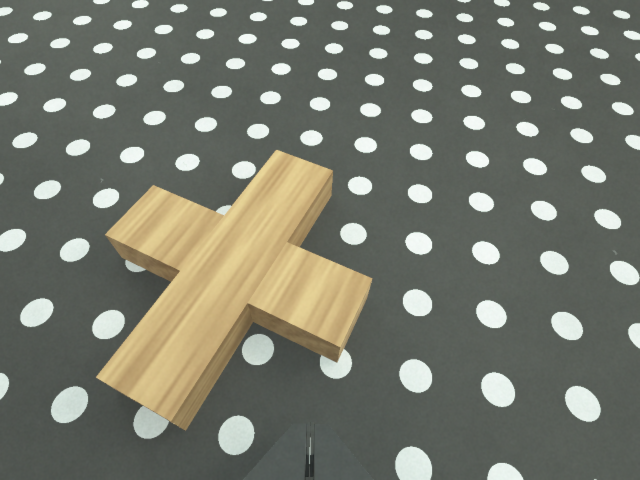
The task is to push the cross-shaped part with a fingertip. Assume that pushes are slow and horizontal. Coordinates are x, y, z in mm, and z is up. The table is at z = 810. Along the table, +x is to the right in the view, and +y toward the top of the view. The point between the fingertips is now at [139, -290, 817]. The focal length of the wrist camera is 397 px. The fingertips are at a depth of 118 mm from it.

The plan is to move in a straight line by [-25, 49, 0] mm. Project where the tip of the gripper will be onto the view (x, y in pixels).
[244, 283]

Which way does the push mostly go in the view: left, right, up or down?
up

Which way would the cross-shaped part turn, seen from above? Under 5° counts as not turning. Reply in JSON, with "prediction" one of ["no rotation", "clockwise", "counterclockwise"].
{"prediction": "no rotation"}

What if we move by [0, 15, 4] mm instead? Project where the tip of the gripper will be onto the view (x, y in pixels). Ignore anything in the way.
[311, 375]
